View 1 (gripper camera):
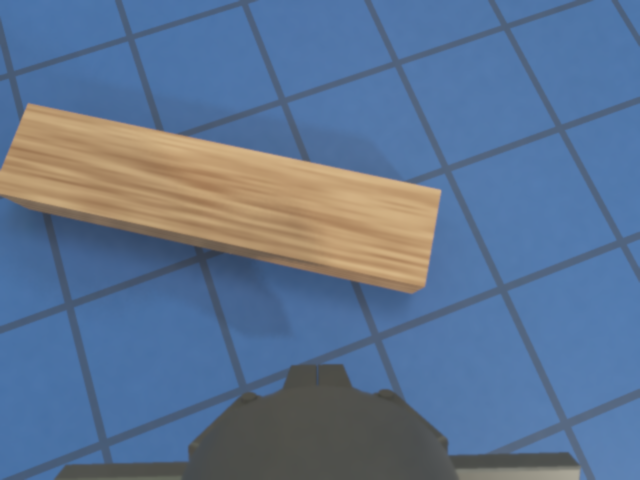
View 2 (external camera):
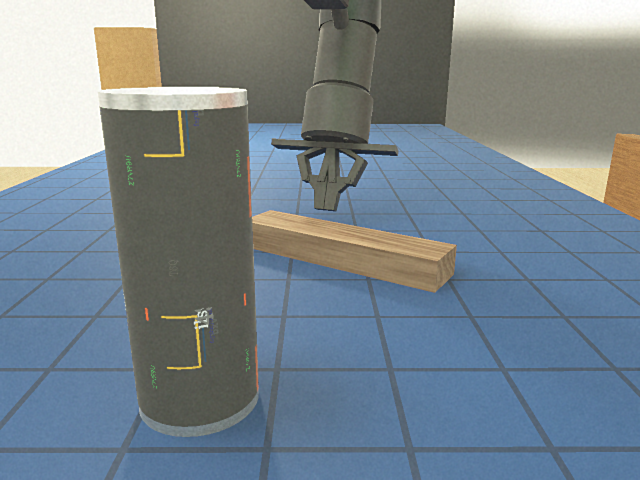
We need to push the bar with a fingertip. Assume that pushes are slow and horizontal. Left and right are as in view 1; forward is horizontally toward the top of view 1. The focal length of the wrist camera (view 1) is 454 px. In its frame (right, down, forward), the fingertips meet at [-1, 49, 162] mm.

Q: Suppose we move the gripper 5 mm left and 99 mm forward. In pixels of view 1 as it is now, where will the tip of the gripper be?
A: [305, 123]

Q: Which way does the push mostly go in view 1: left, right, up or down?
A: up

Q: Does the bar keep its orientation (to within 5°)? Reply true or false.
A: false

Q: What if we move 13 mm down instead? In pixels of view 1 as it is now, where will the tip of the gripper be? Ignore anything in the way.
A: [317, 375]

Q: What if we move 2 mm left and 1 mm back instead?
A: [311, 379]

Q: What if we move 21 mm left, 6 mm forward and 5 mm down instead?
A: [260, 359]
